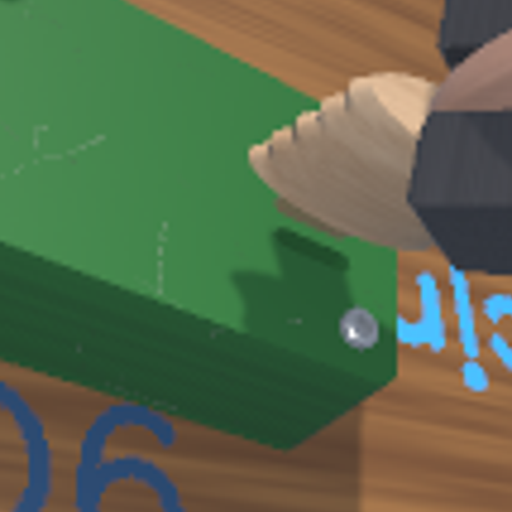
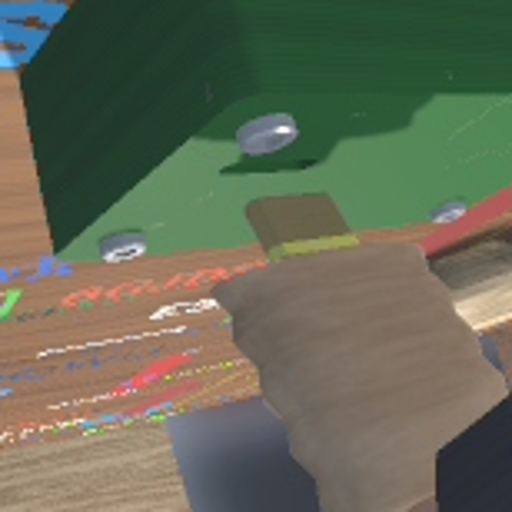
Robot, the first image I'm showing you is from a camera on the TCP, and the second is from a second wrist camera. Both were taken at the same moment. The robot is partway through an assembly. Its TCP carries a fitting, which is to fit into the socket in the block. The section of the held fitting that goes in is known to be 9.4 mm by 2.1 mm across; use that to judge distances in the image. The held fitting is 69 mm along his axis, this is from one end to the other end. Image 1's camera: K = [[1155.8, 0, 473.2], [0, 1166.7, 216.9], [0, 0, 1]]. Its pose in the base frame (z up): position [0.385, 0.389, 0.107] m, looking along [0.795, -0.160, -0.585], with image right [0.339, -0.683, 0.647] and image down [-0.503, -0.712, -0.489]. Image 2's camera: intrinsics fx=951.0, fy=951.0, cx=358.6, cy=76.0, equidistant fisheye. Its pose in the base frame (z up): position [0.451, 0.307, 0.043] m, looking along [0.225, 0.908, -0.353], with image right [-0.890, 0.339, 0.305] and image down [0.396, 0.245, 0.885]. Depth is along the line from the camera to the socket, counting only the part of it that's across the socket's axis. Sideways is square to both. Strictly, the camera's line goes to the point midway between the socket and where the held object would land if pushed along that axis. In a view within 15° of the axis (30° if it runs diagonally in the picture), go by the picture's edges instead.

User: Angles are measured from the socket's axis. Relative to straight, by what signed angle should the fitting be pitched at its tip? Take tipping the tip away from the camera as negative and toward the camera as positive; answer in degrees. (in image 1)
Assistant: +14°
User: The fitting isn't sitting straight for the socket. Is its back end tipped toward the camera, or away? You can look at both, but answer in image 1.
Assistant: Toward
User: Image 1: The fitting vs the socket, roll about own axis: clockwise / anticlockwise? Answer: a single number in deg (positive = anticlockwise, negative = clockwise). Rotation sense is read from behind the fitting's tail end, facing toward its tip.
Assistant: -1
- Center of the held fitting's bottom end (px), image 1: [310, 217]
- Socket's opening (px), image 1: [314, 250]
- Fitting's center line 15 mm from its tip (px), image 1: [388, 177]
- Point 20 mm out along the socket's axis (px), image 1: [427, 154]
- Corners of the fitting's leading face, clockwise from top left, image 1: [277, 193], [345, 225], [342, 241], [273, 210]
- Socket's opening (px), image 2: [269, 167]
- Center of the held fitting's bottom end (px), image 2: [287, 201]
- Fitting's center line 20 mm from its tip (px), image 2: [401, 401]
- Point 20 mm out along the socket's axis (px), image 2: [341, 397]
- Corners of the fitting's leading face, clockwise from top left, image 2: [251, 198], [330, 191], [319, 204], [241, 212]
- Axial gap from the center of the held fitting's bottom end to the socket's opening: 3 mm
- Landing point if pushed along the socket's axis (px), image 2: [278, 174]
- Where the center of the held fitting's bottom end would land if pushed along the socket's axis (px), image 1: [297, 229]
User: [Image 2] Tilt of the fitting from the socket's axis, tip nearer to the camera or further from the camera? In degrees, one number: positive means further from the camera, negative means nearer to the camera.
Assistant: 11
